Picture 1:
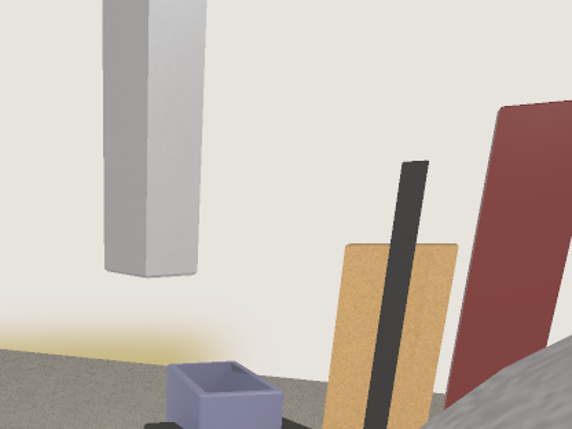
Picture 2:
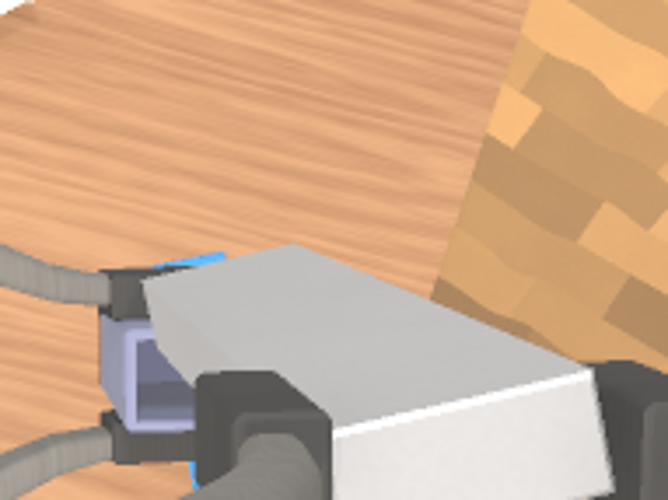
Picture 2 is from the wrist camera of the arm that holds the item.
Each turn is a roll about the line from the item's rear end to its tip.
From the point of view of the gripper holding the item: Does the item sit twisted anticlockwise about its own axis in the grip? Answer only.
yes
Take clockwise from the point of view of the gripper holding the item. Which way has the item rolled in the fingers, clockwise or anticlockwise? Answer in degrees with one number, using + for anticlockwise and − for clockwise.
12
